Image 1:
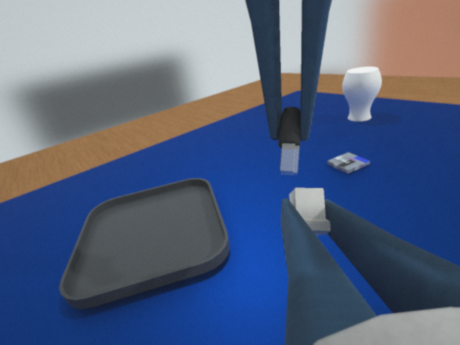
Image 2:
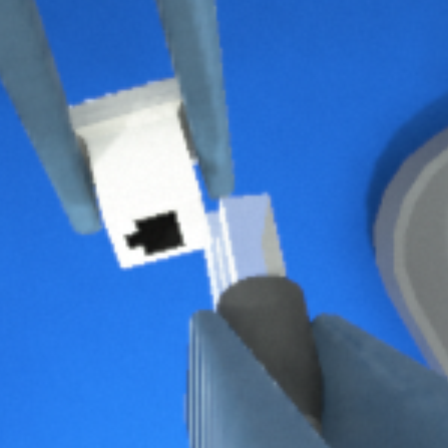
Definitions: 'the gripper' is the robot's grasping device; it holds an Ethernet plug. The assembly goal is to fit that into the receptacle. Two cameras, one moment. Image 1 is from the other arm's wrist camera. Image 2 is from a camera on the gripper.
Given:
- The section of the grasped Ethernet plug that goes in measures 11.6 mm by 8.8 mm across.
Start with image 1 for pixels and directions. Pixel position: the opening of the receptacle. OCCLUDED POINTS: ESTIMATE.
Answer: (305, 191)

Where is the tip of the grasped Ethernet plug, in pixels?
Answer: (286, 173)

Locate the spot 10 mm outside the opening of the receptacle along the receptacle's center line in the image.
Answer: (304, 174)

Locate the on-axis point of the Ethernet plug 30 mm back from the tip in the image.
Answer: (290, 119)

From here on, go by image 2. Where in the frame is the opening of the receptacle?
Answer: (160, 233)

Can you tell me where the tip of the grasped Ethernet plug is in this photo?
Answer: (241, 220)

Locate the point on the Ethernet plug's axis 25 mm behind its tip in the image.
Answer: (270, 367)

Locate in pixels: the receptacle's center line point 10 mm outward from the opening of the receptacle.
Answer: (174, 287)

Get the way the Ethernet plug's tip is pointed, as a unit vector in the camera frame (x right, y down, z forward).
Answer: [0.02, -0.76, 0.64]

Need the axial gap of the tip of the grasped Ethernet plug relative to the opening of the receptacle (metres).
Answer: 0.007 m

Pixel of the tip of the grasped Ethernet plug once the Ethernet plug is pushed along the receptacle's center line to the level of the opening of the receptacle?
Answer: (228, 179)

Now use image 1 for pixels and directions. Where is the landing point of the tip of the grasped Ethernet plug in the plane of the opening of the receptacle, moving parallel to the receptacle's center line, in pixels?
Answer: (287, 186)

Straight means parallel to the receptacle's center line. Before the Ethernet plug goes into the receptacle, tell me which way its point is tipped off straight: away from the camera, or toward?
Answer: Away

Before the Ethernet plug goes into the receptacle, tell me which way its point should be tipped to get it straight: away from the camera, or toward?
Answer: Toward

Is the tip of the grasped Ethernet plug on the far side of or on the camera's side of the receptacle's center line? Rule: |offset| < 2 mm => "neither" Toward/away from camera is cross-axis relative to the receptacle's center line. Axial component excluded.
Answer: camera's side

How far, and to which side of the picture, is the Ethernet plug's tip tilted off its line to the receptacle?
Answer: 7° to the left

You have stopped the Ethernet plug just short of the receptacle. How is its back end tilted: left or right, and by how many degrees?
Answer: Right, 7°

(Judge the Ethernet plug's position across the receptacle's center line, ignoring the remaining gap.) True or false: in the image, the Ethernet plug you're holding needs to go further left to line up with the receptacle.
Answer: False

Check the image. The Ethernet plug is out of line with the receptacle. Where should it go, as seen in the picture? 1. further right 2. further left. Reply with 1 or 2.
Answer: 1

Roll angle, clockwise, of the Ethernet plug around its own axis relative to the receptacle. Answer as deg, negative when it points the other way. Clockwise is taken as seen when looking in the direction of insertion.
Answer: 11

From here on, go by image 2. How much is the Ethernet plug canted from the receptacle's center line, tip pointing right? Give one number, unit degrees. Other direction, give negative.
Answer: 5

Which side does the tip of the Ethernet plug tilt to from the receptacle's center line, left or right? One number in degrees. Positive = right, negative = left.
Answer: 5

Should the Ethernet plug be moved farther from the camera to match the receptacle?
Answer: Yes

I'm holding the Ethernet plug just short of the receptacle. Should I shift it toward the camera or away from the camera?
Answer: I should shift it away from the camera.
